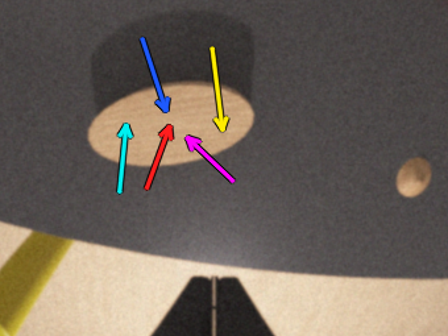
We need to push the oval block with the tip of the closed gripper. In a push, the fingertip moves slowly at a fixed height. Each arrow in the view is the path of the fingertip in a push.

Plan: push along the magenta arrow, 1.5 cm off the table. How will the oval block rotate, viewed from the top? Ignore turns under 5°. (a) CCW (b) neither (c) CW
b
